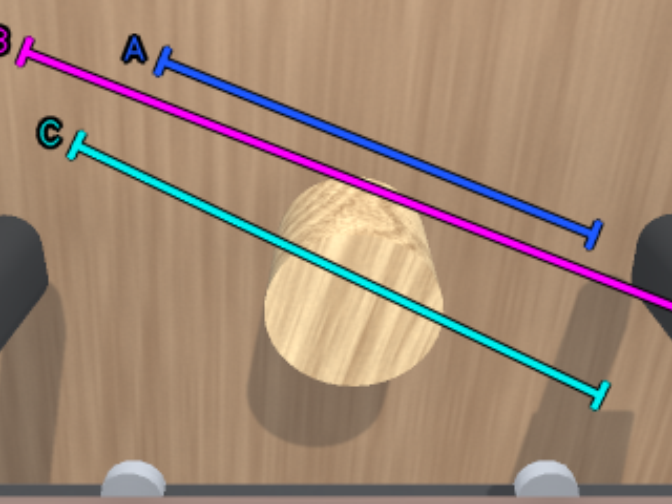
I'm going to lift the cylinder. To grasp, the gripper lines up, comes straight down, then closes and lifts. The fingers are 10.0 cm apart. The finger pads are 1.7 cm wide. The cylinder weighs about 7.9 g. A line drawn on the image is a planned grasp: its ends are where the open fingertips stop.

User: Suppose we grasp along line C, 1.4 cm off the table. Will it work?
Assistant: Yes
